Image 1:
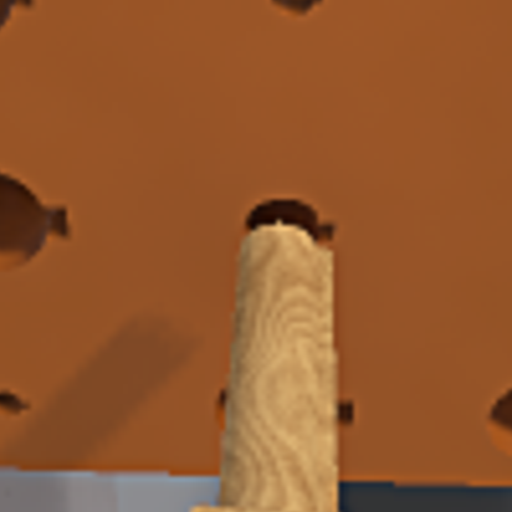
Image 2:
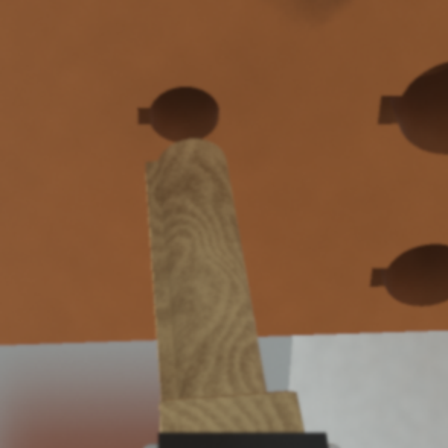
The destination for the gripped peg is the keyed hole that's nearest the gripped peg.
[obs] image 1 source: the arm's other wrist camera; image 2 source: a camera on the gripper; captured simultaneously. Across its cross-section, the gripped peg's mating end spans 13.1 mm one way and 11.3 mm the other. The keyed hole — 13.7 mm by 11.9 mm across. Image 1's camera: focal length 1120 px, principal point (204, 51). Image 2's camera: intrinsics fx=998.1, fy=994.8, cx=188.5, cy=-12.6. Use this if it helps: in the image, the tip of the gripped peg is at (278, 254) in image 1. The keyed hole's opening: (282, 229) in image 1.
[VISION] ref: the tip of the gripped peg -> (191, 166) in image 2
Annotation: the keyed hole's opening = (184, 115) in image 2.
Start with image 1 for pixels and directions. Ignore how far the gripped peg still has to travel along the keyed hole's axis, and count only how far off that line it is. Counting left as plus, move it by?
-0.7 mm
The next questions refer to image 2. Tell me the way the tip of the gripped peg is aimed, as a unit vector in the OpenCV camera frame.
[-0.08, -0.51, 0.86]
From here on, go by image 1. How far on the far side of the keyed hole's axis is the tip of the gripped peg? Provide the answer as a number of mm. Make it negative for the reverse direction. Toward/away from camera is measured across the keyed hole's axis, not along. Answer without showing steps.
-3.1
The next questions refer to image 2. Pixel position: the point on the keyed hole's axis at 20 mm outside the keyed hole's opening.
(189, 198)
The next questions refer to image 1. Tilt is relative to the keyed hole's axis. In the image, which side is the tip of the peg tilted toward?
Right
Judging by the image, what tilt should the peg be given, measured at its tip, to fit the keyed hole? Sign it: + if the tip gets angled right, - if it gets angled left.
-2°
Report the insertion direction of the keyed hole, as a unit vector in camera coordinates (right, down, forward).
[0.04, -0.51, 0.86]
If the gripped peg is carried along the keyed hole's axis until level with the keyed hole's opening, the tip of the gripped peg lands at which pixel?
(277, 213)
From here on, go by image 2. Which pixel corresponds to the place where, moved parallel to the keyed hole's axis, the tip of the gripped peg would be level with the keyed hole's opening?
(189, 129)
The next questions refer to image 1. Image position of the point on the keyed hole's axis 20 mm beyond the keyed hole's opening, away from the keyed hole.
(285, 324)
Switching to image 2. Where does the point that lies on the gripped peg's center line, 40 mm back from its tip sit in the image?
(219, 377)
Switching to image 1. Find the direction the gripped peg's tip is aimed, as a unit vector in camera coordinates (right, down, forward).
[0.08, -0.50, 0.86]
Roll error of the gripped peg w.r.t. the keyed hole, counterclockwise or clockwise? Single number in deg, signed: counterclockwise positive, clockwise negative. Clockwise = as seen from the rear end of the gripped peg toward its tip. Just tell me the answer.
0
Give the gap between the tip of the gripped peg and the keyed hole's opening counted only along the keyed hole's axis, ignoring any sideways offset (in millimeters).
9.3 mm
